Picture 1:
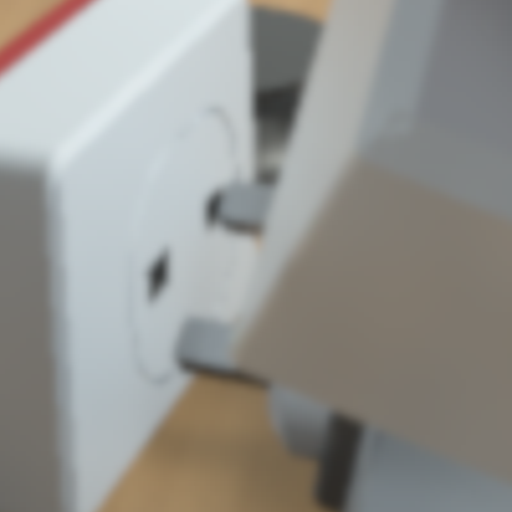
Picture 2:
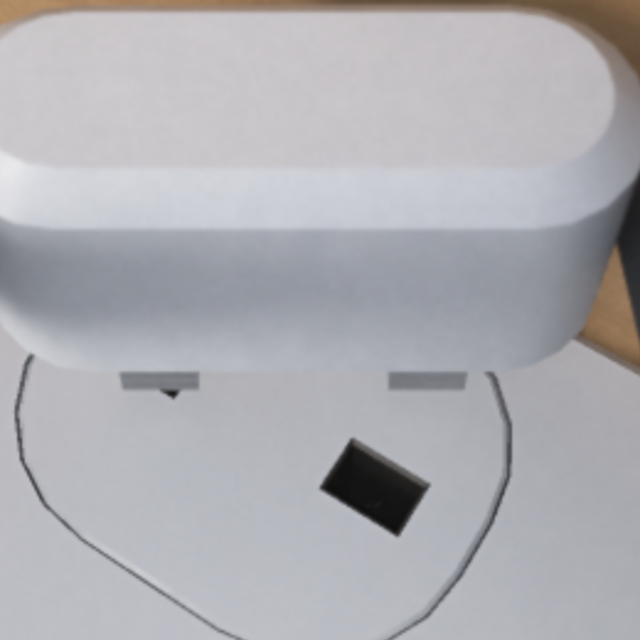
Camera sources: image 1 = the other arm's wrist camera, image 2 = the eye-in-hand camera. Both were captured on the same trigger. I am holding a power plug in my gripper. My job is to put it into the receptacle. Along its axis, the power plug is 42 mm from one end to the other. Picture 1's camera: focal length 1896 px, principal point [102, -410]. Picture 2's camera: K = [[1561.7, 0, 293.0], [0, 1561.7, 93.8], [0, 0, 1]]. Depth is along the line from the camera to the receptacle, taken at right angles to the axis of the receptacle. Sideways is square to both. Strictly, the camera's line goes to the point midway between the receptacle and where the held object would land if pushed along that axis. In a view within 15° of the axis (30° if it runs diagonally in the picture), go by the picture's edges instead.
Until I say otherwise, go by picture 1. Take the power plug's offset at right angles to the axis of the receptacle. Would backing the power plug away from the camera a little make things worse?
Yes
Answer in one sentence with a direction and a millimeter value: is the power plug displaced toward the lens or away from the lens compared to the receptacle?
It is displaced 2 mm away from the lens.
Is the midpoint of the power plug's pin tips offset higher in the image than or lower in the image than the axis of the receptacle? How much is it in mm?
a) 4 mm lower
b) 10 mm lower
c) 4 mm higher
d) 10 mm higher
a
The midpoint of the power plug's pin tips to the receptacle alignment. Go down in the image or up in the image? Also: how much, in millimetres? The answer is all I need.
4 mm up
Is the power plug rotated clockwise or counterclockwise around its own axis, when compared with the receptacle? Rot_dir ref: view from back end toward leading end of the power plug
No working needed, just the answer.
counterclockwise
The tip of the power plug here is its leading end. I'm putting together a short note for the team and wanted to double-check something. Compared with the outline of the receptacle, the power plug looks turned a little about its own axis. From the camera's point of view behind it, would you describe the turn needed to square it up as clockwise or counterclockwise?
Clockwise
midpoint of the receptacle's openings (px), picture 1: [187, 241]
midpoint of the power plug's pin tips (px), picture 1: [203, 272]
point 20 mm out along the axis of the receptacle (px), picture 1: [321, 263]
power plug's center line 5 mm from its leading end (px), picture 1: [236, 277]
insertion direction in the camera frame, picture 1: [-0.91, -0.01, 0.41]
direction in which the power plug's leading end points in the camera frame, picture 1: [-0.91, -0.01, 0.41]
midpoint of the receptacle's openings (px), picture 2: [262, 418]
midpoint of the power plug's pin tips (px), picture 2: [293, 370]
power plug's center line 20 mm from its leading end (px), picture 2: [293, 256]
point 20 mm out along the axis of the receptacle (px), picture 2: [257, 310]
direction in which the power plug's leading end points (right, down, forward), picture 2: [0.00, 0.57, 0.83]
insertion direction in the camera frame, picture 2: [0.00, 0.57, 0.83]
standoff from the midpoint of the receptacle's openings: 2 mm
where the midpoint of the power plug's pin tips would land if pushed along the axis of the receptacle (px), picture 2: [293, 382]
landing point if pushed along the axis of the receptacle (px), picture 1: [187, 269]
